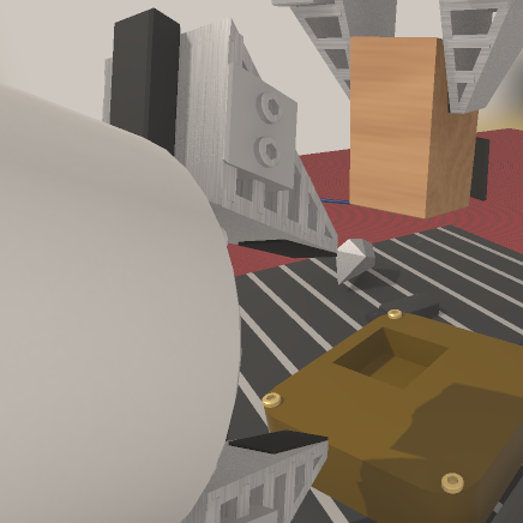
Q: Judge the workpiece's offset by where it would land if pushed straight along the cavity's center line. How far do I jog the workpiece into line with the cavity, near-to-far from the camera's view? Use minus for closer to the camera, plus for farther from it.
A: -11.2 mm
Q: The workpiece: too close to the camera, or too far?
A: Too far
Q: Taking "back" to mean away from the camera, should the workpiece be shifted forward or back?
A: forward
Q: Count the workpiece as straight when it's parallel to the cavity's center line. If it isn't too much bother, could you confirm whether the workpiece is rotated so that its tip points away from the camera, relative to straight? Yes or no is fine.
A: No
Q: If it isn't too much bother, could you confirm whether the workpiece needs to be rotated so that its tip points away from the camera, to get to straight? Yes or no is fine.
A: Yes
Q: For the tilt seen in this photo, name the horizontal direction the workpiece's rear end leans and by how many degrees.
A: Right, 4°
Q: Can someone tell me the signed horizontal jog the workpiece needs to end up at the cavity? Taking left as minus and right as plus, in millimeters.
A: -8.5 mm
